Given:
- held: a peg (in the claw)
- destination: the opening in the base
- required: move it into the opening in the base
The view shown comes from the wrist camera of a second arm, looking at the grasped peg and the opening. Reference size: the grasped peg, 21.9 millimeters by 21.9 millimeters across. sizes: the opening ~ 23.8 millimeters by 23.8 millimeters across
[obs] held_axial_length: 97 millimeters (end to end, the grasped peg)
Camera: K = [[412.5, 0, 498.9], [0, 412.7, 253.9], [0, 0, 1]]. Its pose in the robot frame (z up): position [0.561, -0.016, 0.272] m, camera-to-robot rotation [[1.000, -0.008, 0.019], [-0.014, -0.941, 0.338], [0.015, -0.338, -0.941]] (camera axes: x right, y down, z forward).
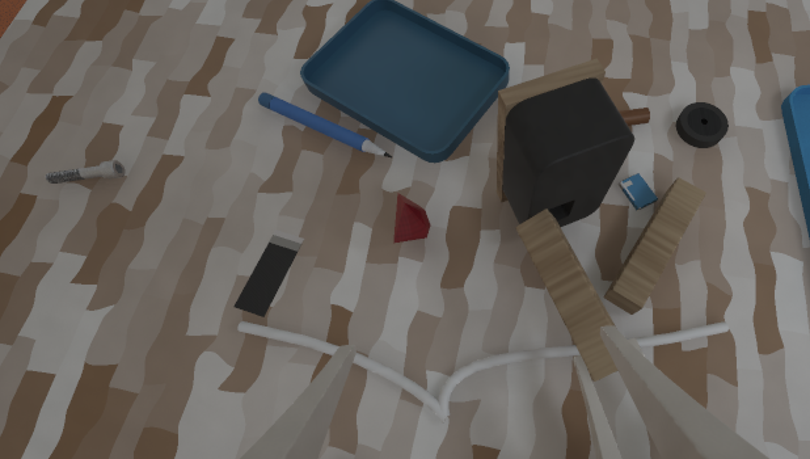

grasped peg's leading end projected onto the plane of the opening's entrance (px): [535, 221]
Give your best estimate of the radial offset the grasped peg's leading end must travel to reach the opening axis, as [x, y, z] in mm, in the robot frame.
[12.5, 5.1, -0.9]
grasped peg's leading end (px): [536, 223]
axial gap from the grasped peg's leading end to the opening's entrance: 1 mm
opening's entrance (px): [554, 214]
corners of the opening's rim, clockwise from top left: [539, 213], [575, 199], [568, 216], [535, 228]
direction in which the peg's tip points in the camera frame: [-0.41, -0.84, 0.35]
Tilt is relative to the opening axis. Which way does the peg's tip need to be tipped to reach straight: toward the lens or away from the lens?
Toward the lens, by 3°.
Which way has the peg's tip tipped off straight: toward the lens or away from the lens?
Away from the lens, by 3°.
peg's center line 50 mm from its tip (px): [574, 294]
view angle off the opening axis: 71°
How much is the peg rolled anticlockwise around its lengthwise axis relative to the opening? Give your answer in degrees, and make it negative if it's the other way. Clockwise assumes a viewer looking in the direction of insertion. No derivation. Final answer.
23
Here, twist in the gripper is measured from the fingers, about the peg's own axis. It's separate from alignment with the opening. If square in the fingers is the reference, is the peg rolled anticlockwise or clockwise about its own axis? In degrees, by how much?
anticlockwise, 24°
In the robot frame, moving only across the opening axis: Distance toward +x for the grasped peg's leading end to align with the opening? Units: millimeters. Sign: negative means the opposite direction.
13
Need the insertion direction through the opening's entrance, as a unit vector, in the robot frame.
[-0.38, 0.93, 0.00]
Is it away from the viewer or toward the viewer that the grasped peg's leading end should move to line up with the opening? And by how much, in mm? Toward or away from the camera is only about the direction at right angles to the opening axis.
Can't tell exactly from this view: probably between 3 mm toward and 8 mm away. A closer look or another angle would help.
